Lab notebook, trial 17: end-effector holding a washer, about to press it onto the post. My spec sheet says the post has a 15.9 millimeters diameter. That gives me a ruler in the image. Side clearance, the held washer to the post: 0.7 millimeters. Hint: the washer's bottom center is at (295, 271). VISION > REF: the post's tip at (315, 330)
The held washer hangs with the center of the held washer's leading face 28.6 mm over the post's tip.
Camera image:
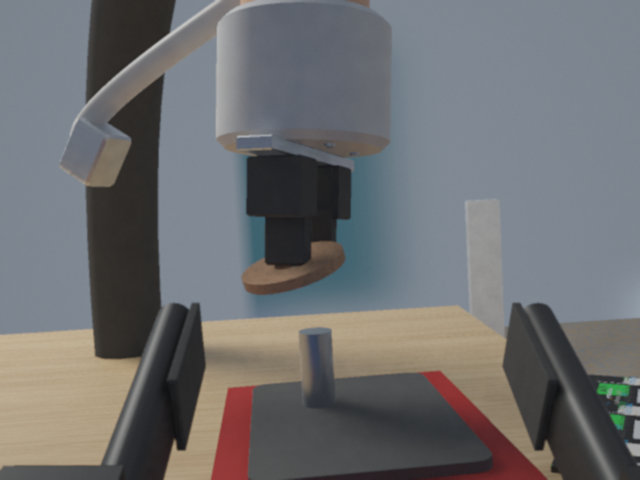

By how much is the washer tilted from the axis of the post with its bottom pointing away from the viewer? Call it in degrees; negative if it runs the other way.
11
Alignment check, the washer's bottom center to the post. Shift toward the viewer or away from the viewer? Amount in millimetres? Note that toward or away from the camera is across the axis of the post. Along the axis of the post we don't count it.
Unclear from this view: somewhere between 3.0 mm toward and 7.0 mm away. I'd look again from closer, or from another side.
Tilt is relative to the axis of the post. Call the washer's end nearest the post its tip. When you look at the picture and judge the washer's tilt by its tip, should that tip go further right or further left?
The tip should go further left.
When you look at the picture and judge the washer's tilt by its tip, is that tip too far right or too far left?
The tip is too far right.
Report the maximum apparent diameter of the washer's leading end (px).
105 px
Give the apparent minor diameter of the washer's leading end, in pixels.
32 px
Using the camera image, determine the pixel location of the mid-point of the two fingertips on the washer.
(301, 264)
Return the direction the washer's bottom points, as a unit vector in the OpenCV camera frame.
[0.28, 0.92, 0.27]
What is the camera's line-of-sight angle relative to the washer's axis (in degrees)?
73°
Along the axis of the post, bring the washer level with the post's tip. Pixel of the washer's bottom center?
(298, 332)
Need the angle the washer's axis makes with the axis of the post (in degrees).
17°
